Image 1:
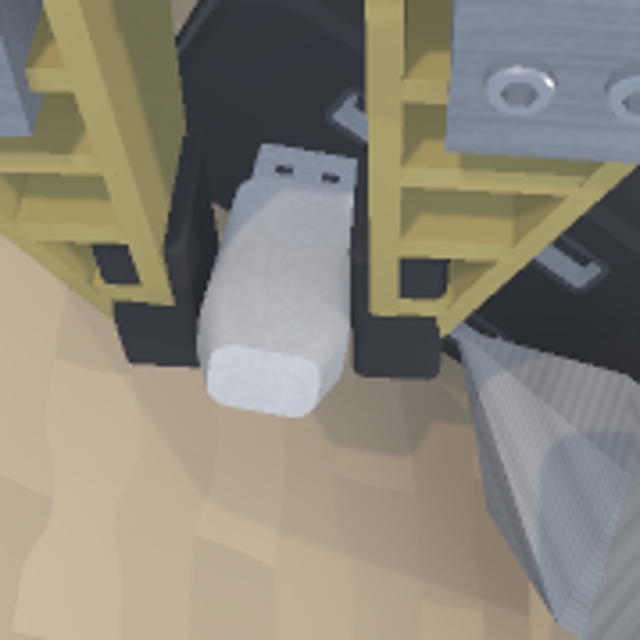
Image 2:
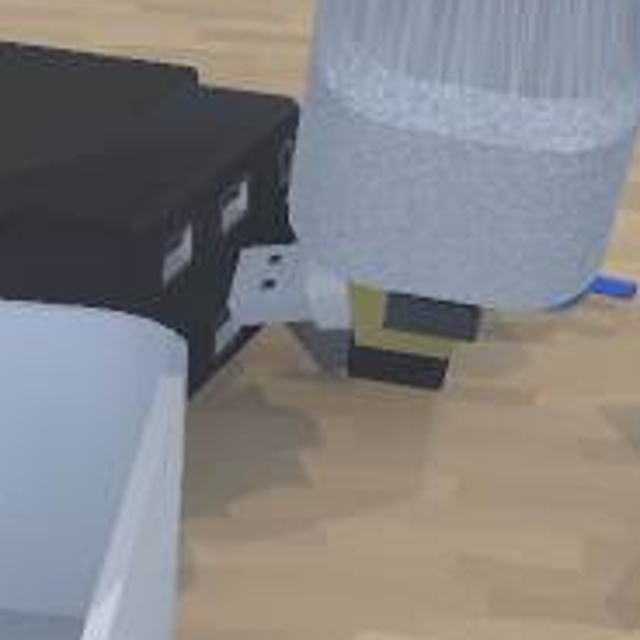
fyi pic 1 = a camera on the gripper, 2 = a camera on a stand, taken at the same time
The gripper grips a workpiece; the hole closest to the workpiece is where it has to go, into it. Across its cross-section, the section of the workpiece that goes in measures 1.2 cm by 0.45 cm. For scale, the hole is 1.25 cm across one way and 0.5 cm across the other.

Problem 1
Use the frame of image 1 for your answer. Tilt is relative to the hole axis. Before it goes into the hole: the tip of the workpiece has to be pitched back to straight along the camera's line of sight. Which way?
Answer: Toward the lens
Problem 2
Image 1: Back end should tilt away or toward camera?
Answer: away
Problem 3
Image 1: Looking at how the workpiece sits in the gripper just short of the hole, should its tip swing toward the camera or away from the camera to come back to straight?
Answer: Its tip should swing 13° toward the camera.
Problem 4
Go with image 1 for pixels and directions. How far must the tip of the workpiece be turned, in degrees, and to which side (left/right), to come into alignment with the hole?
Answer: 5 degrees, right
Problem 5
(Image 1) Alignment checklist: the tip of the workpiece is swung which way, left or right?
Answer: left
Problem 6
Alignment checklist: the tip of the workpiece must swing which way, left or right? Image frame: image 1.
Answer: right
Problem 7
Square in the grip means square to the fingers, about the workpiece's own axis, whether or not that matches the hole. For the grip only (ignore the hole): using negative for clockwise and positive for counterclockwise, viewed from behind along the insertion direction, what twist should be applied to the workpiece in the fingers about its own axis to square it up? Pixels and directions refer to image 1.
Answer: 8°
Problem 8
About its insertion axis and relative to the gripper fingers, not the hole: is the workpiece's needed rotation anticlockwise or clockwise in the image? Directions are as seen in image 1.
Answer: anticlockwise
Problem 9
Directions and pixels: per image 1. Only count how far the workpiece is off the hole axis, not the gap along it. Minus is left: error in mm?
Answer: -7 mm
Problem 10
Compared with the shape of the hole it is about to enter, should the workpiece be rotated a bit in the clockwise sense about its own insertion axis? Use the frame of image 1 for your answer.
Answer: Yes
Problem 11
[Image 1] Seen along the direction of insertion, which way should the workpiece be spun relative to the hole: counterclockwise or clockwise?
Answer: It should be spun clockwise.
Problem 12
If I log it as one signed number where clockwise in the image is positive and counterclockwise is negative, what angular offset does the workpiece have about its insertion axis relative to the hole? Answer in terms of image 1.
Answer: -26°
